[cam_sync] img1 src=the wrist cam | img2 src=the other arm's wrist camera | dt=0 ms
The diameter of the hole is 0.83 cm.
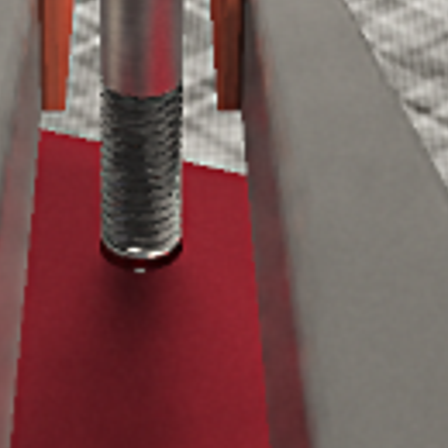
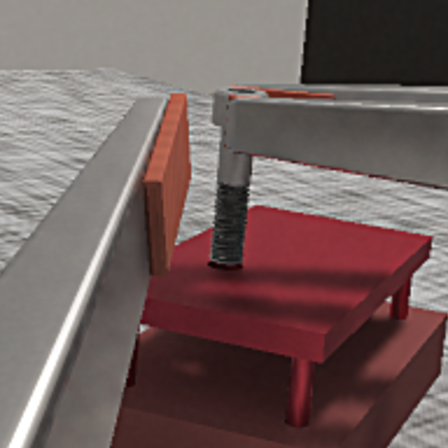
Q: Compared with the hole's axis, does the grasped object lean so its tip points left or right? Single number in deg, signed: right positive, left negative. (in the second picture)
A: 0

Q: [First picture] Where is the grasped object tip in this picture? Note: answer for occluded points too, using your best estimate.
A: [140, 237]

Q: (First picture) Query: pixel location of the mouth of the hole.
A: [140, 246]

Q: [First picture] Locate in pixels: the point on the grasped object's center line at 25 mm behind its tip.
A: [141, 15]

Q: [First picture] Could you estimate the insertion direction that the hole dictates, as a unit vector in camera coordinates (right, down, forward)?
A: [-0.01, 0.90, 0.45]

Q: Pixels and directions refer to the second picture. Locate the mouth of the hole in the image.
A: [225, 265]

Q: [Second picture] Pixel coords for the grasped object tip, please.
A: [226, 260]

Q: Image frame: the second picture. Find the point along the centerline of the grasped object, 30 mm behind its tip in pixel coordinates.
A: [238, 131]

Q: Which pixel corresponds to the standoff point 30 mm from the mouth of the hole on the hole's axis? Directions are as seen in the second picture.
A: [237, 136]

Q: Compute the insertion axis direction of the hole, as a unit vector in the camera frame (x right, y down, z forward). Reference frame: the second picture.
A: [-0.11, 0.97, 0.19]

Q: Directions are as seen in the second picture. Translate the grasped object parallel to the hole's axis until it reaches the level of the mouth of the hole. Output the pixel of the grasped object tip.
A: [225, 265]

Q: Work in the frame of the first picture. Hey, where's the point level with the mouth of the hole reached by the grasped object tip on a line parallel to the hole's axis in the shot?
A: [140, 246]
